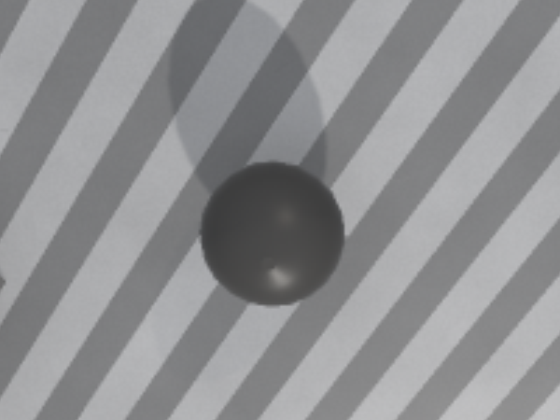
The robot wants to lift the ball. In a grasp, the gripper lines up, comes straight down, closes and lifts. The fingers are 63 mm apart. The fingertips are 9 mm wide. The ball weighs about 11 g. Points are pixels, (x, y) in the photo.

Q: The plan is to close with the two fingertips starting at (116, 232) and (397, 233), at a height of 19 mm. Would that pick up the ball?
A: Yes.
